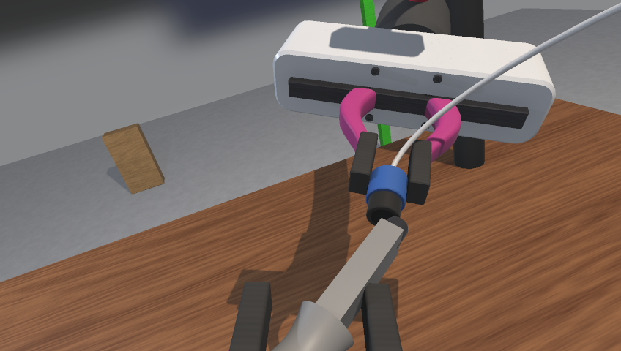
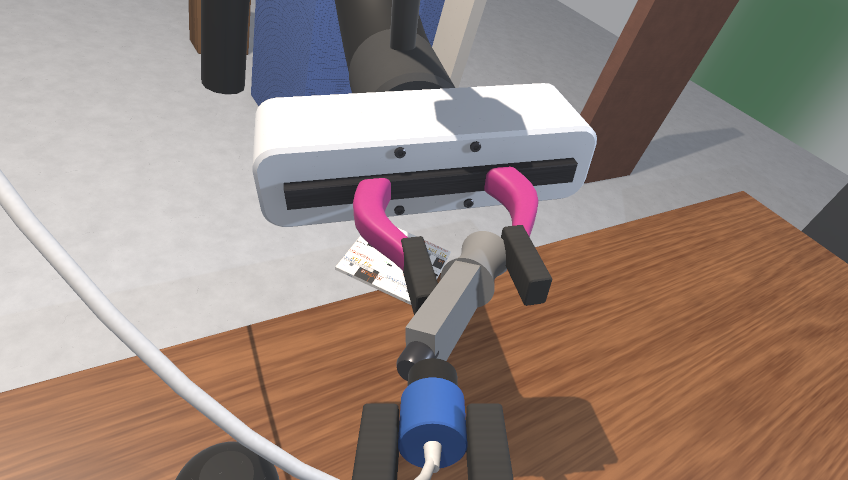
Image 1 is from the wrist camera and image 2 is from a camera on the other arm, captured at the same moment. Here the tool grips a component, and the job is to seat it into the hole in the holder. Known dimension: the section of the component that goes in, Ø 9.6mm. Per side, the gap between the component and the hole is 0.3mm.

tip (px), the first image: [398, 224]
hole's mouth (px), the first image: [382, 218]
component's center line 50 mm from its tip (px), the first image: [328, 322]
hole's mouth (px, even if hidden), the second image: [432, 376]
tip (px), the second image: [409, 371]
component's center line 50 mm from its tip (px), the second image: [466, 284]
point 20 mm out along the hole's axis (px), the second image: [432, 330]
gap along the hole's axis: 1.7 mm
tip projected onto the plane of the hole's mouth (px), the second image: [408, 375]
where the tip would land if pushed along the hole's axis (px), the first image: [399, 220]

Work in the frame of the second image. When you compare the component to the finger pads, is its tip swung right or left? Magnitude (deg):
left, 36 degrees

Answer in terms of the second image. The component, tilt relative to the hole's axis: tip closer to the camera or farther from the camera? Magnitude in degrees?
closer, 1 degree

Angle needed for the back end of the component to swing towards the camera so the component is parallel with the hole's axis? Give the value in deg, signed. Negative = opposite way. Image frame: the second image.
1

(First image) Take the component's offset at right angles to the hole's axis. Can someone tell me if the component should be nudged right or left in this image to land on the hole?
It should be nudged left.

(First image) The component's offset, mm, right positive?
6.7 mm
